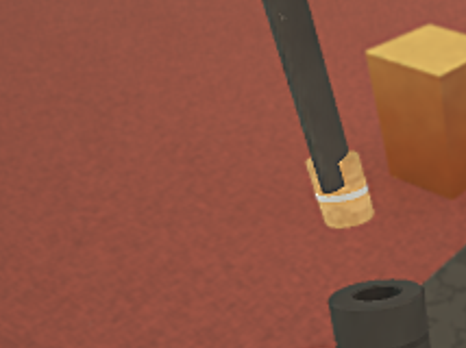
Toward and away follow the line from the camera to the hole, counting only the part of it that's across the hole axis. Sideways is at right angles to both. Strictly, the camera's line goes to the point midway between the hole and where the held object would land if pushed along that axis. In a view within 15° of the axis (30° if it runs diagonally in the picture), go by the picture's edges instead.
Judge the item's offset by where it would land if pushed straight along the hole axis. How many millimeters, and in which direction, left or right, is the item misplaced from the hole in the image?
2 mm, left

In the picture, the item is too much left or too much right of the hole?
Too much left

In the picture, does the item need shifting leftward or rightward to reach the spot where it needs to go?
It needs shifting rightward.

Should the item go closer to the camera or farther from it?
Farther

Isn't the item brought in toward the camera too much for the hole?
Yes

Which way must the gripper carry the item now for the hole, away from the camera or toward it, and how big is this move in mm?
Away from the camera, 3 mm.

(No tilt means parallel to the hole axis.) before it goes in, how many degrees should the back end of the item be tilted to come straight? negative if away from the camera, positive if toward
-9°

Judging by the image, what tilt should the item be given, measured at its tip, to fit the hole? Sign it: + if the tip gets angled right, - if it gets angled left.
-7°
